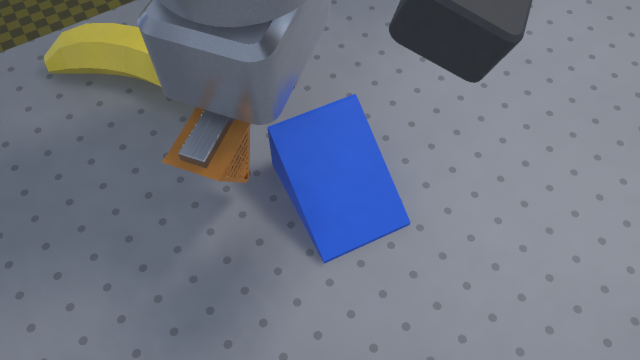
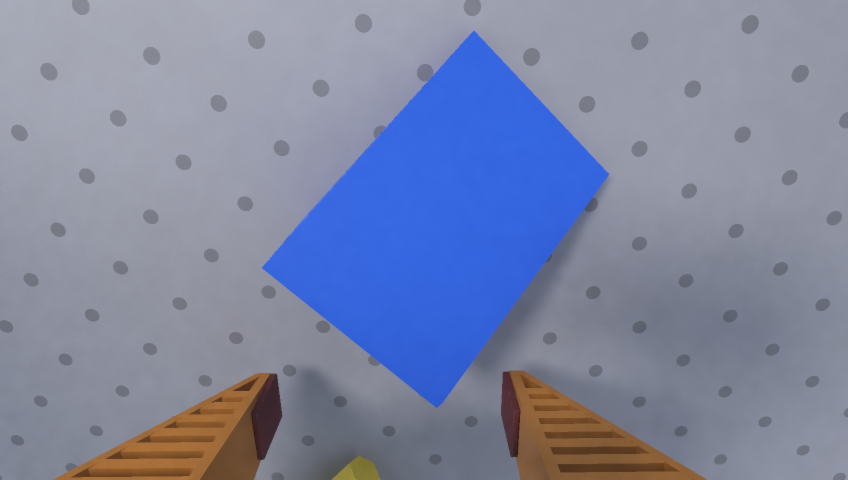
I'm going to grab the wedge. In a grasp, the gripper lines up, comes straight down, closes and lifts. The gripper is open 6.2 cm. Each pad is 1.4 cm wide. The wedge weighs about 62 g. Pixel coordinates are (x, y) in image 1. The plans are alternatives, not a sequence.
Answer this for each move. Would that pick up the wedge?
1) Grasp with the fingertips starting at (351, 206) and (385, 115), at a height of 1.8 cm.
No
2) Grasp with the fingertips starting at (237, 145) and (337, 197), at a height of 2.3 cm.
No
